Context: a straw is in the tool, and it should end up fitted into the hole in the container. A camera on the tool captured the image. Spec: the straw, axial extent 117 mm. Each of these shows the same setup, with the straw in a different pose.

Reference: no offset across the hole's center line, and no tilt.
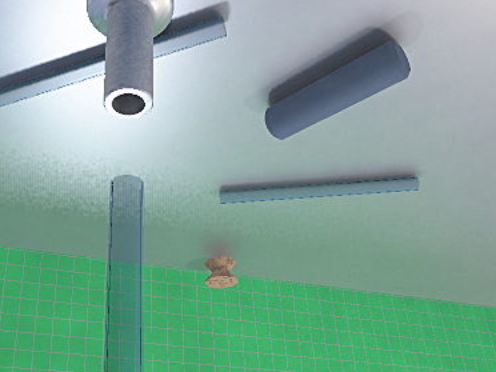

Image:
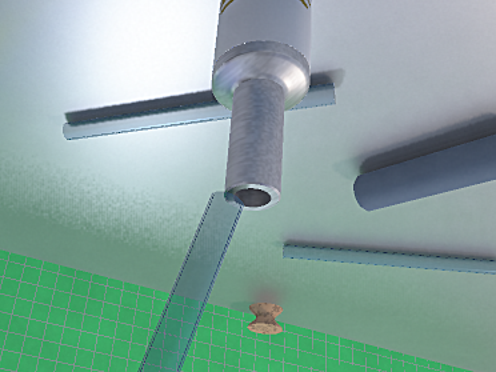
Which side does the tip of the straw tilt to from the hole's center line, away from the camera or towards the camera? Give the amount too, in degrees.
2.2° away

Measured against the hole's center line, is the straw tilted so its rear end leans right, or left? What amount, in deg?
14.1° left

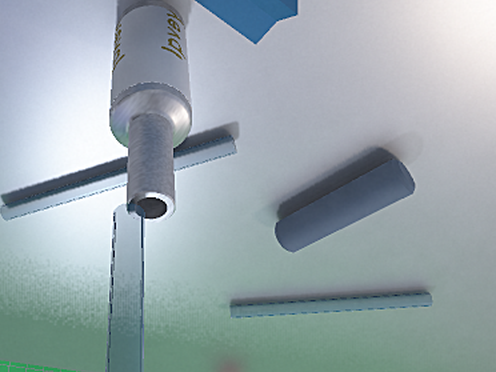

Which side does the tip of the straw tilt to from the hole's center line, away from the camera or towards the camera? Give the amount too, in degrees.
0.0°

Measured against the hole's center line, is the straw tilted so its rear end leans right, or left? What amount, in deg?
0.0°

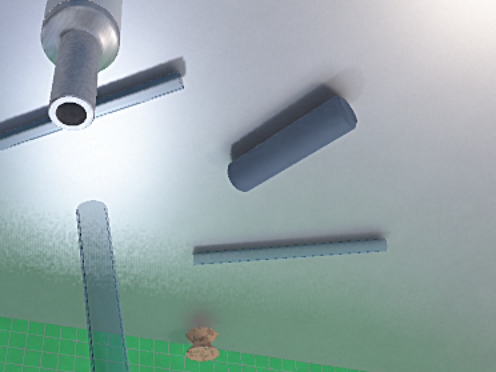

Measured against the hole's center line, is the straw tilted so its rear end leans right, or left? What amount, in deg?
8.7° right

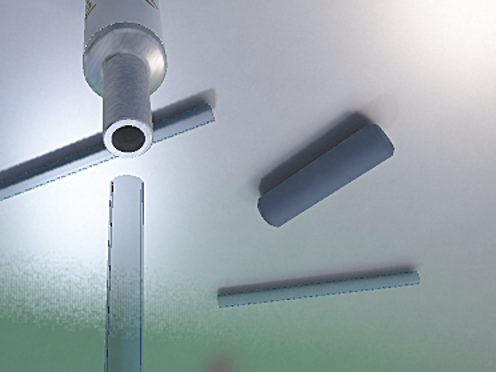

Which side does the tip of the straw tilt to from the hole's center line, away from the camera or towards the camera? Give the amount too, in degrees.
16.3° towards

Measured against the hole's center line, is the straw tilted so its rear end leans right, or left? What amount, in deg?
2.9° left

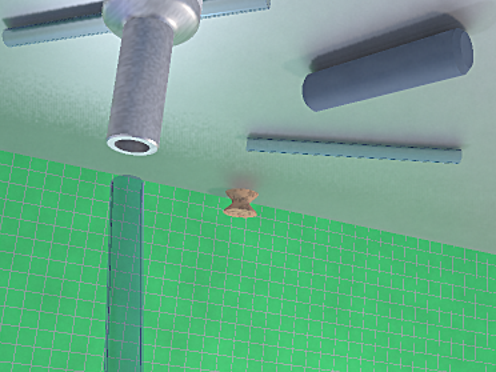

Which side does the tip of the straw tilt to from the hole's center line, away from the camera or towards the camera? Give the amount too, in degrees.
15.0° away

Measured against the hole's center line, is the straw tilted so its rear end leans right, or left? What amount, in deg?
6.2° right

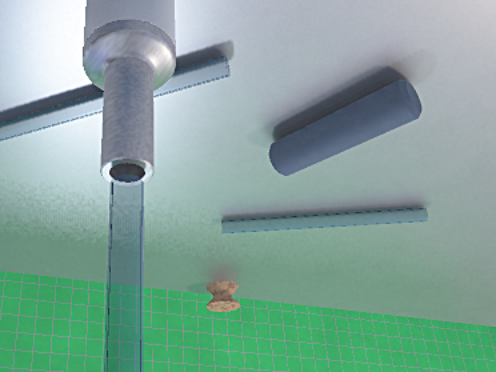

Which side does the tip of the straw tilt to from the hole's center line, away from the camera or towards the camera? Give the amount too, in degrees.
0.1° towards

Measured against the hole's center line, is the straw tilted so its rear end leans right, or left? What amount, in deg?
0.0°

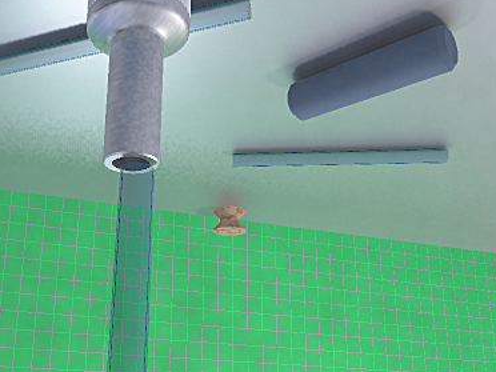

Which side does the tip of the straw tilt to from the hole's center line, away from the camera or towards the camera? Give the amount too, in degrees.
4.7° away

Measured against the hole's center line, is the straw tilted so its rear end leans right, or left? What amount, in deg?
0.3° left
